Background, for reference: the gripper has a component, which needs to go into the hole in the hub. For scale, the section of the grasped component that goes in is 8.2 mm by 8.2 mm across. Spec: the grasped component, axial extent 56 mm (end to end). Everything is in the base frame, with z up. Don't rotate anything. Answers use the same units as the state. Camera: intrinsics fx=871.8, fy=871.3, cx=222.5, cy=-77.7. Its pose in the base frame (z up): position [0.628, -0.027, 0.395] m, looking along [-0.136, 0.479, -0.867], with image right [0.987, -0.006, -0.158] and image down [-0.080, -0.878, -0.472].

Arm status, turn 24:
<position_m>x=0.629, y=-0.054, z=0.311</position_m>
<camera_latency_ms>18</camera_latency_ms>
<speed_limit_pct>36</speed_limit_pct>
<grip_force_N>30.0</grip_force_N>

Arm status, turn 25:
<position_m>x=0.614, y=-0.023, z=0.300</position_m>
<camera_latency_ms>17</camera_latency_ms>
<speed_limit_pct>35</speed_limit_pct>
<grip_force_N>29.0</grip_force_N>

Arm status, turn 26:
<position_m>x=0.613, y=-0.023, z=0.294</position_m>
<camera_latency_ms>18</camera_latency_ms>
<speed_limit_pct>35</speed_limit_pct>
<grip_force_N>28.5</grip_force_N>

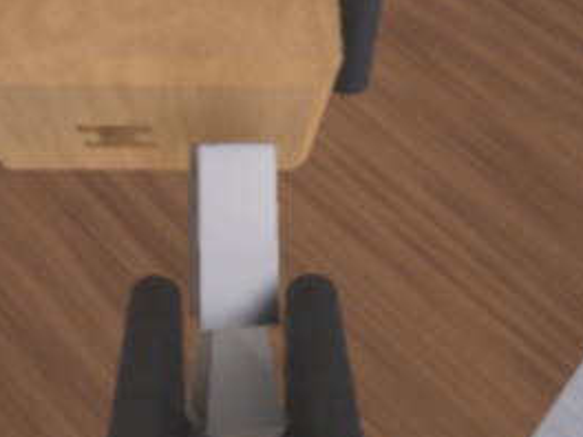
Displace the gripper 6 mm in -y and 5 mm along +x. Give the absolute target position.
x=0.618, y=-0.029, z=0.294

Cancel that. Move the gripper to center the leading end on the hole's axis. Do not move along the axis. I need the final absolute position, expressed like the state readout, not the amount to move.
x=0.599, y=-0.023, z=0.290

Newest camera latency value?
18 ms

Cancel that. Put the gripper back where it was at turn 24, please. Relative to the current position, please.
x=0.016, y=-0.031, z=0.017
